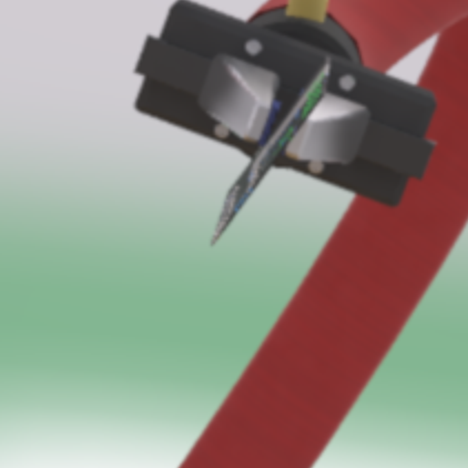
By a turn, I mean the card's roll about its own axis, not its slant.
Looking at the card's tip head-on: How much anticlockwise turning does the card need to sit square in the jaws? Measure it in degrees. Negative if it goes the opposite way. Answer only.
+15.8
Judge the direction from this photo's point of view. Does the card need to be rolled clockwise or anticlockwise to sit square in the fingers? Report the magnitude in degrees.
15.8° anticlockwise
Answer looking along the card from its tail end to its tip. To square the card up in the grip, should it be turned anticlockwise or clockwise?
clockwise
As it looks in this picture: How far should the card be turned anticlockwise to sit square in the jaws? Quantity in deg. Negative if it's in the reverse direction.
+15.8
